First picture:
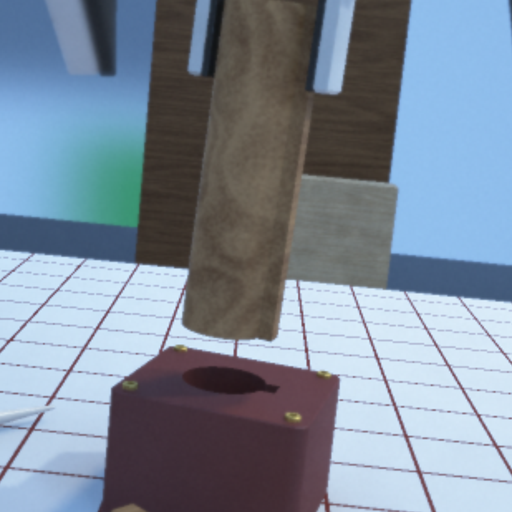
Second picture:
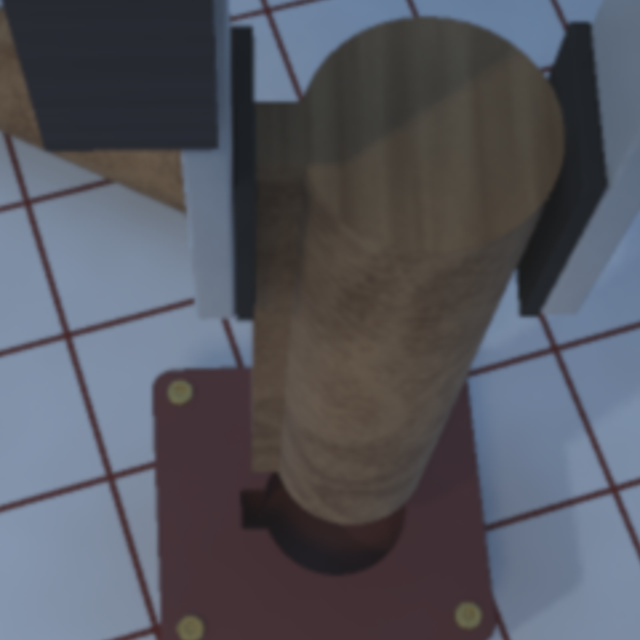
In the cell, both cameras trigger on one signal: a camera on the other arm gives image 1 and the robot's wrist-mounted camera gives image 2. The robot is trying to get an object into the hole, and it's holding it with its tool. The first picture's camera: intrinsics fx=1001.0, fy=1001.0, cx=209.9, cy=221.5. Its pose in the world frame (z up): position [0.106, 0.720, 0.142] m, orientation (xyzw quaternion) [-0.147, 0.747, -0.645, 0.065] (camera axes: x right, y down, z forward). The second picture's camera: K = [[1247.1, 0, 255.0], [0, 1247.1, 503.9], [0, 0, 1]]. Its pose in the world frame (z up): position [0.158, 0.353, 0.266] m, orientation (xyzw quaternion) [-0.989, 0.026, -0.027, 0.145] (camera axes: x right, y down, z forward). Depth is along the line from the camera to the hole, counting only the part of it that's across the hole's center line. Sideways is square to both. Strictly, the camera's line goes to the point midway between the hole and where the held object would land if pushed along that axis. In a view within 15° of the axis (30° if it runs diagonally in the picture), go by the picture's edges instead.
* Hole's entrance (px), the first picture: [224, 379]
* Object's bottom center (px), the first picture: [222, 327]
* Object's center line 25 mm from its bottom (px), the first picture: [233, 250]
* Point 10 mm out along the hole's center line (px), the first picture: [227, 350]
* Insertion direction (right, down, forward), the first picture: [-0.09, 0.98, 0.16]
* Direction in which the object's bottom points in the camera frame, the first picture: [-0.14, 0.98, 0.16]
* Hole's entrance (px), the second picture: [334, 505]
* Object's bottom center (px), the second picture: [349, 452]
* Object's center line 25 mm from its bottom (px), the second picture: [362, 403]
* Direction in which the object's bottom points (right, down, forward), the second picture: [-0.01, 0.27, 0.96]
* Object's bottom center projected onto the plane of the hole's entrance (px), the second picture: [338, 483]
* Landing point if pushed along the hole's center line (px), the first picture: [216, 382]
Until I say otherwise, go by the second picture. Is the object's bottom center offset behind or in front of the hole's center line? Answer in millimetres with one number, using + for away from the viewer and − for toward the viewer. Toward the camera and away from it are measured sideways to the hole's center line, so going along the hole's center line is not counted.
+4.4
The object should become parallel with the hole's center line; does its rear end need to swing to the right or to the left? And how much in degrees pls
Right, 2°
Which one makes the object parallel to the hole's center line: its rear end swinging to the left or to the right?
Right
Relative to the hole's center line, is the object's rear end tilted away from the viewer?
No
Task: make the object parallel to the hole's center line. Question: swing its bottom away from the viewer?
No
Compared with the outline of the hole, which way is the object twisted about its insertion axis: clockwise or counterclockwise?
It's twisted clockwise.
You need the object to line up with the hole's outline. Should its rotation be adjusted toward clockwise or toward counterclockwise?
It should be adjusted toward counterclockwise.
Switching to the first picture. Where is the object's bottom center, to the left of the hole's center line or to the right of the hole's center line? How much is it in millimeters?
Left, 2.2 mm
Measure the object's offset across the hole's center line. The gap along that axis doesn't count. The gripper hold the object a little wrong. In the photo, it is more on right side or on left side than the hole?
Left side
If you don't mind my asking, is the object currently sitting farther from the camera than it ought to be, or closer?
closer
